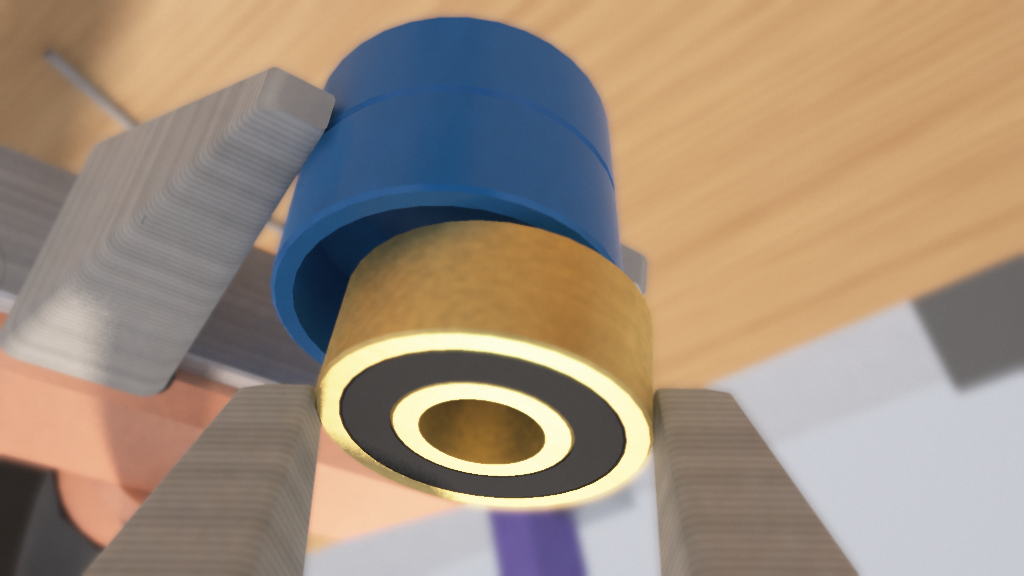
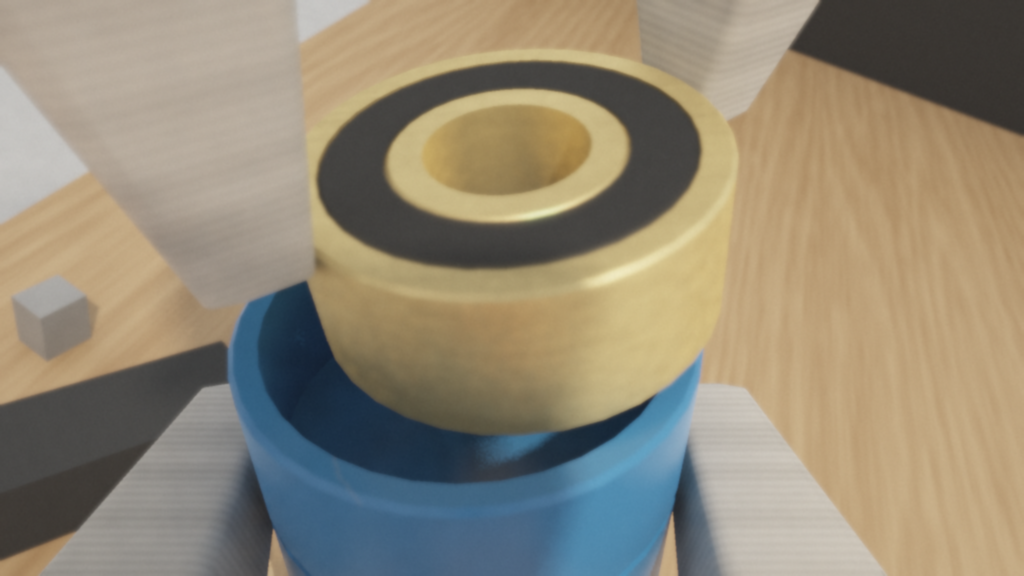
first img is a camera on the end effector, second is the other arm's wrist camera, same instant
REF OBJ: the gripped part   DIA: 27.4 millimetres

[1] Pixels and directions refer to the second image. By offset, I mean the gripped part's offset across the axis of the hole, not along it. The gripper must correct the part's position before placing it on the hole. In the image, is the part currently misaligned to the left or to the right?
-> To the right
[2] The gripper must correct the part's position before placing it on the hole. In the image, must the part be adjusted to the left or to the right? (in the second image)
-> To the left
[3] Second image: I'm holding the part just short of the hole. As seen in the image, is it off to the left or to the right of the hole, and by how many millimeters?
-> To the right, 4 mm
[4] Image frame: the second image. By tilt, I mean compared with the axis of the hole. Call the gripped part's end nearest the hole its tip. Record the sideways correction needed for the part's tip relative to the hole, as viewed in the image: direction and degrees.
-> Left, 5°
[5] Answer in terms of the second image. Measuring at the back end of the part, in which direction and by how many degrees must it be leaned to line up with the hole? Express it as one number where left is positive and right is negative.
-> -5°
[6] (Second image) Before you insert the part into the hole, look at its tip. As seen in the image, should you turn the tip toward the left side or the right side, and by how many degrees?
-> The left side, 5 degrees
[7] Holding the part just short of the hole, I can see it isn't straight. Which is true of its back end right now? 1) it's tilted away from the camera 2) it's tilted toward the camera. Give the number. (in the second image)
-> 2
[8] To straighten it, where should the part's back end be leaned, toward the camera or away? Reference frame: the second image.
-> It should be leaned away from the camera.
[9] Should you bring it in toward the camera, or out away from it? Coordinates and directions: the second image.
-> In toward the camera
